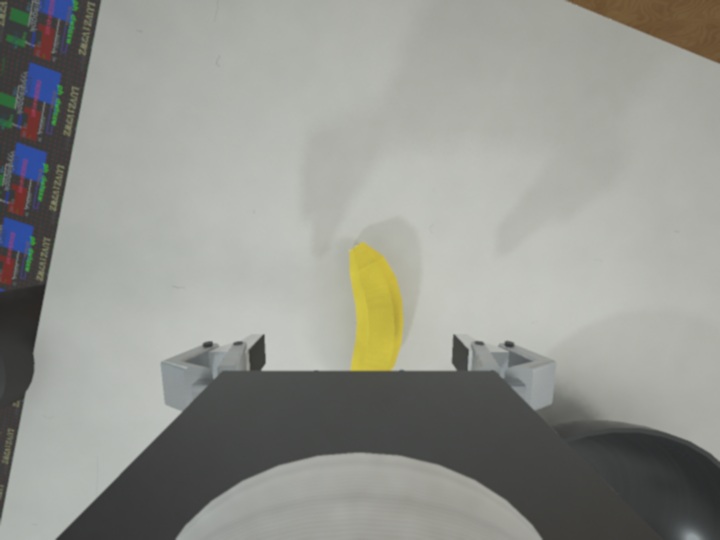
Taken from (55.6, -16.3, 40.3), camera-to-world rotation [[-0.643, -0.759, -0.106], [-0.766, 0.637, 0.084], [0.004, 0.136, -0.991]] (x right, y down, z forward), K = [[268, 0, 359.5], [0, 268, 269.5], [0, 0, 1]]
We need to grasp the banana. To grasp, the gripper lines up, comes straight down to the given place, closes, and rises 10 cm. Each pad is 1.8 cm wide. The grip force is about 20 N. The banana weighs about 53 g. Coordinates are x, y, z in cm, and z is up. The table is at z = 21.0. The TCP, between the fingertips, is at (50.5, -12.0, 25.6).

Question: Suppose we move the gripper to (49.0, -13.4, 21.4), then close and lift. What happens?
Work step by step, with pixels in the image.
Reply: Open fingertips: (313, 328) and (459, 328)
Their height above the table: 0.4 cm
Way in: clear.
The fingers overlap it by 2.4 cm from their tips.
Width at the pads: 3.2 cm
Once gripped, the pads press on it head-on.
Weight: about 53 g
Center of mass: (375, 322), 0.8 cm horizontally from the middle of where it's gripped
The pads can hold that.
Answer: It's held firmly, and lifts cleanly.
